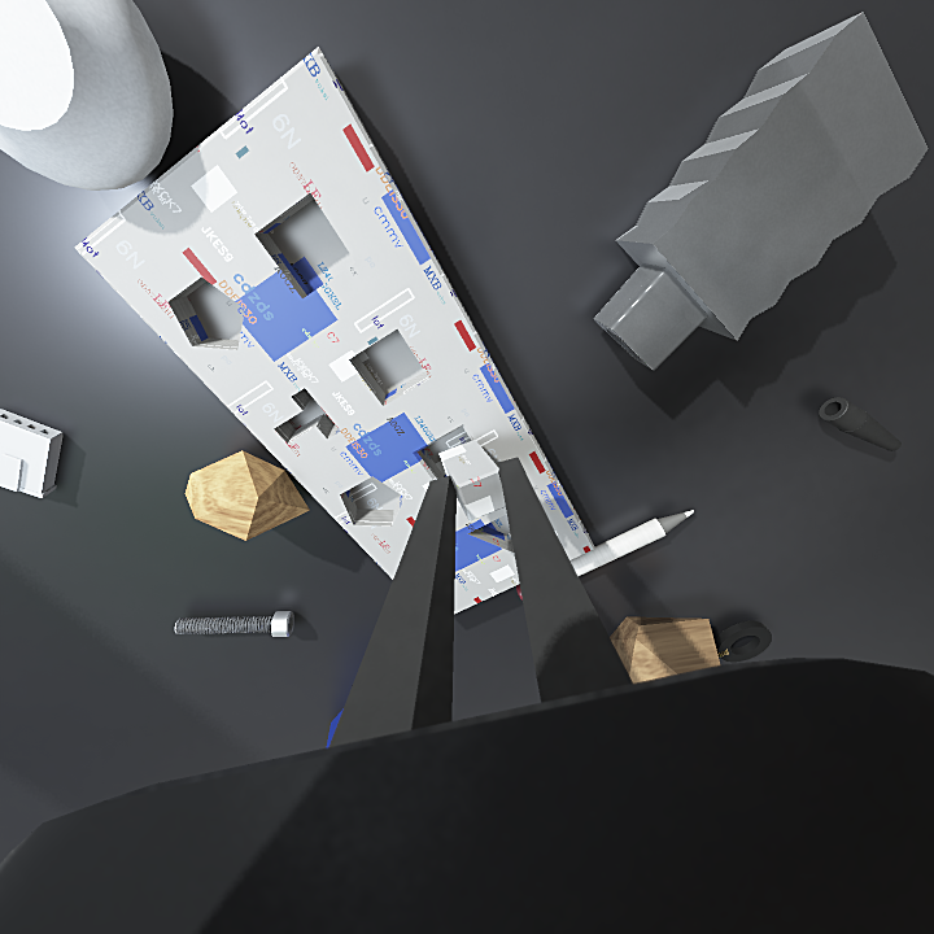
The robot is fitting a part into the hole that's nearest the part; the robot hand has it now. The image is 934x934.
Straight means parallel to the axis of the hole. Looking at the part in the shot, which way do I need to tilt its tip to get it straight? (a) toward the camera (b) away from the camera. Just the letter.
a
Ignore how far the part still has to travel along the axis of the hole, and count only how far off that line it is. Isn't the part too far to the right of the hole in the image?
Yes
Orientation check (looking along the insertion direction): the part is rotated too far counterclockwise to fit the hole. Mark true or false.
False
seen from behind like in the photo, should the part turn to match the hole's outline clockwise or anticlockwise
anticlockwise
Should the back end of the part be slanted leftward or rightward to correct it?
It should be slanted leftward.
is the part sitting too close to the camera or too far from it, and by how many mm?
too close to the camera, 1.5 mm
